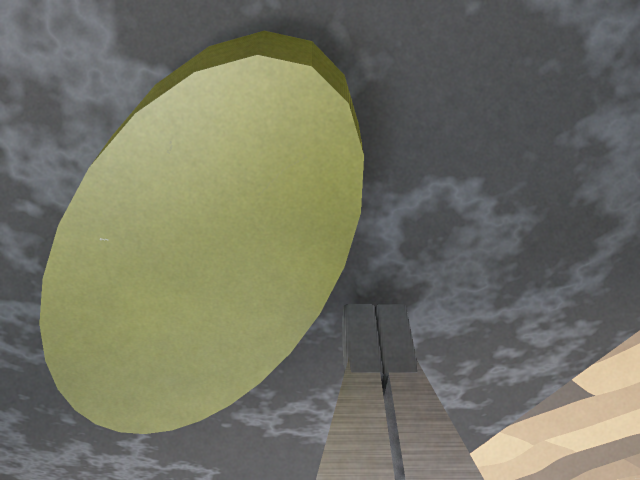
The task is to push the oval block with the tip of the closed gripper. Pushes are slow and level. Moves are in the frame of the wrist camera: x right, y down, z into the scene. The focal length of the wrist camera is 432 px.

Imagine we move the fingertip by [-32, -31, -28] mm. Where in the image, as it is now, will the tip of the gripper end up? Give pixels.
[247, 201]

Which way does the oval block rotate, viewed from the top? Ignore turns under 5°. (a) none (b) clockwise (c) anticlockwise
c

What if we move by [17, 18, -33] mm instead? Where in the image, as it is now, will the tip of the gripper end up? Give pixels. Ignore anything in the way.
[470, 429]

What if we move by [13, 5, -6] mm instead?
[423, 339]

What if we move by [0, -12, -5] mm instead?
[374, 278]

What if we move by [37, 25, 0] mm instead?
[499, 405]
